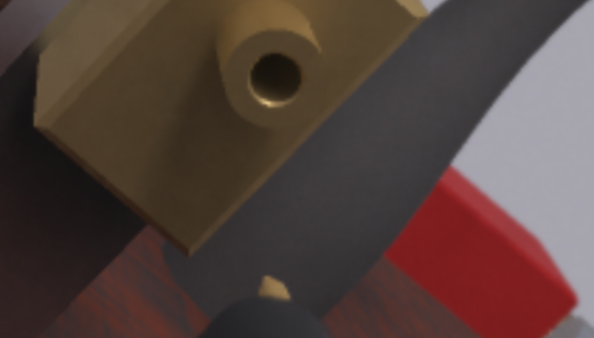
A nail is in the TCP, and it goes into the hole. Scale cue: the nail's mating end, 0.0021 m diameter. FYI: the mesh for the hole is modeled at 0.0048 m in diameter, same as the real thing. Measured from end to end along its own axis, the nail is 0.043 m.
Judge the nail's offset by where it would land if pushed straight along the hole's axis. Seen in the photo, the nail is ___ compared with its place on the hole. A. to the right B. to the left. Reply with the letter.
B
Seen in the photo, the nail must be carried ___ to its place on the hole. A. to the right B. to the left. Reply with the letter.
A
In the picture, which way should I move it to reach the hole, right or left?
right
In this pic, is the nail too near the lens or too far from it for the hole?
Too far
